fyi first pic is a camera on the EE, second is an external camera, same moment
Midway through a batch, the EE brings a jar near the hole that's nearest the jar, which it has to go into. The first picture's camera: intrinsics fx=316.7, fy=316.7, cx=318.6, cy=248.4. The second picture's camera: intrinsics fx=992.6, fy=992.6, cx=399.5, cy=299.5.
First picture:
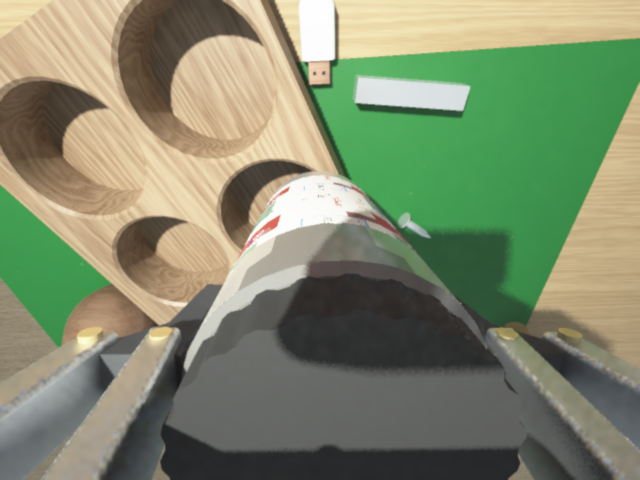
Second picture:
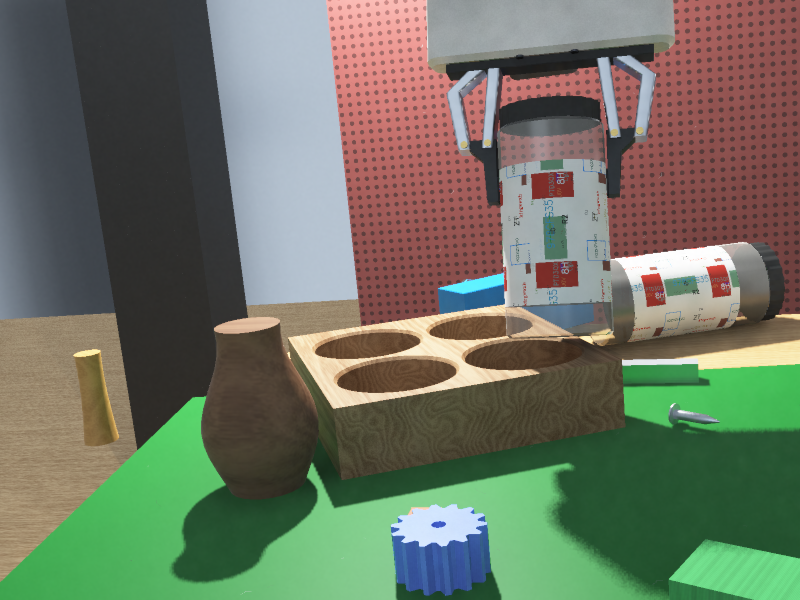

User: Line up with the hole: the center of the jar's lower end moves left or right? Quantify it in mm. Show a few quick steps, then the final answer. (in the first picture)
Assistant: Leading end at [319, 227], hole at [280, 219]
Gap along the axis ≈ 9.2 mm
Pushed straight in, it lands at [318, 219]
Its miss has a component of 38.3 px right
Scale that way ≈ 1.62 px/mm
Offset = 38.3 / 1.62 = 23.6 mm
So: 23.6 mm left

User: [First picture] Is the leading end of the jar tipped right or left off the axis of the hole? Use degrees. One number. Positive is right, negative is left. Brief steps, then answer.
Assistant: Leading end at [319, 227]
50 mm back along its center line: [322, 259]
If it were straight, that would be at [322, 282]
The difference has a component of 1.5 px left
At about 2.18 px/mm, that's 1.5 / 2.18 = 0.7 mm
Its tail end leans asin(0.7 / 50) = 1° that way, so its leading end points right
So: 1

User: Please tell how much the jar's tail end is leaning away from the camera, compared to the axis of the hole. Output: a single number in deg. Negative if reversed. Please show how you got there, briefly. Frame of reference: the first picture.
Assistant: If it were straight, the jar would be seen about 31° from end-on
It's seen about 17° from end-on
Its tail end leans 31 - 17 = 14° towards the camera, so its leading end points away from the camera
So: -14
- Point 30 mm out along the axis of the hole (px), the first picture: [276, 247]
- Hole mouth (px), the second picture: [522, 352]
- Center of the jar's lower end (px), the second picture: [560, 336]
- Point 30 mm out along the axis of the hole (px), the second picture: [519, 305]
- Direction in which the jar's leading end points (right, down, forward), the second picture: [0.04, 1.00, -0.03]
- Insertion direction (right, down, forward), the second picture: [0.10, 0.97, 0.21]
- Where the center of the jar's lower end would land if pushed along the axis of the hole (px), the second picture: [560, 350]

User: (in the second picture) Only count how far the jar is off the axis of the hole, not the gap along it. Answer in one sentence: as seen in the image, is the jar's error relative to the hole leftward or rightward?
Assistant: Its error is rightward.

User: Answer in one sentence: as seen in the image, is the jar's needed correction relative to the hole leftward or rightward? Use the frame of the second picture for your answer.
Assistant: Its needed correction is leftward.

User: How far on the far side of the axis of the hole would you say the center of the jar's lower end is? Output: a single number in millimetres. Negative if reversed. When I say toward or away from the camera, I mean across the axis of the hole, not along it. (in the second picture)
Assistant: -1.7
